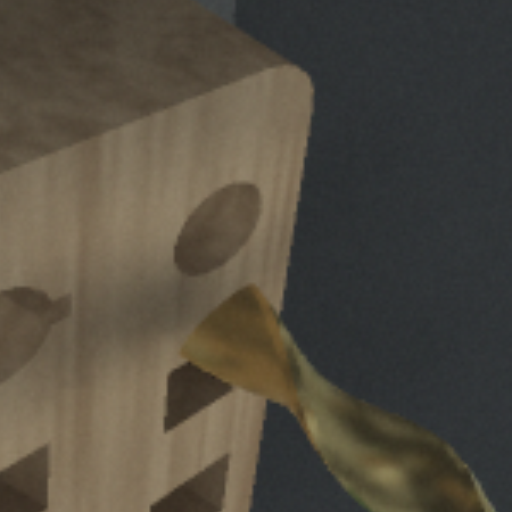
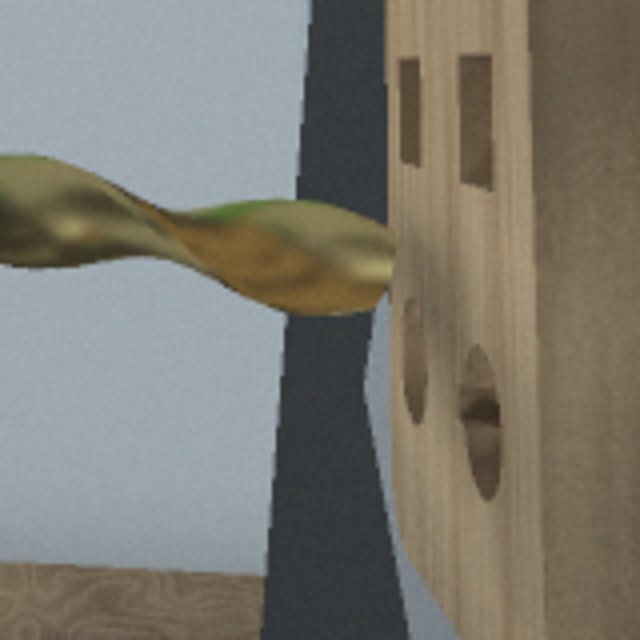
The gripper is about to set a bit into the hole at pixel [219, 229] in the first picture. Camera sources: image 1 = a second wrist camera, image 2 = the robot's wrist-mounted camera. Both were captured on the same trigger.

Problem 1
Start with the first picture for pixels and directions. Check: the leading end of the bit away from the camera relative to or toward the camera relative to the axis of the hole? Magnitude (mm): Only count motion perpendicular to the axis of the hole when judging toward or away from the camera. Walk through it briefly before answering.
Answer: The first picture: leading end at [217, 319], hole at [219, 229]
The second picture: leading end at [382, 270], hole at [413, 360]
Let g be the gap along the axis, d the offset away from the first picture's camera, and s the offset downward in the first picture
s ≈ 7.7 mm
In the first picture it looks 4.8 mm out along the axis: 0.88 g + 0.47 d - 0.01 s = 4.8
In the second picture it looks -7.6 mm across the axis (down is positive): -0.86 d - 0.51 s = -7.6
Solving: g = 3.3 mm, d = 4.3 mm
=> away, 4.3 mm
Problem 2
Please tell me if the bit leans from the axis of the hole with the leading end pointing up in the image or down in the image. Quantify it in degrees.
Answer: up, 8°
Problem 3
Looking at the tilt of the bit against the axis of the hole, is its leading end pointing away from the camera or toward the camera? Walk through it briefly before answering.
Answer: If it were straight, the bit would be seen about 64° from end-on
It's seen about 67° from end-on
Its tail end leans 67 - 64 = 3° away from the camera, so its leading end points toward the camera
=> toward
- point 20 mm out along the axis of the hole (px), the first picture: [393, 338]
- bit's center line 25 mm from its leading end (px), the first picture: [411, 479]
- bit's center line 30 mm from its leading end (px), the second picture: [56, 215]
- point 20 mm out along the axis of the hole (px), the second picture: [194, 350]
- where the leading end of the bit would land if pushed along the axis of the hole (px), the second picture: [419, 272]
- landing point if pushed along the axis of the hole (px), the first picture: [188, 301]
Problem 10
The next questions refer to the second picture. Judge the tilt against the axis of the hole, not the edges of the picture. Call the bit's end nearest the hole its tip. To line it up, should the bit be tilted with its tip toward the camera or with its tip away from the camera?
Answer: Tilt it 5° with its tip toward the camera.
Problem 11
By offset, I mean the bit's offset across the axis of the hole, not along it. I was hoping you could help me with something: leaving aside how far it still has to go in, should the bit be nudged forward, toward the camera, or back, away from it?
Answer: back
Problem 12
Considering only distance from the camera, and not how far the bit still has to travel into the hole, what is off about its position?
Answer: It is too close to the camera
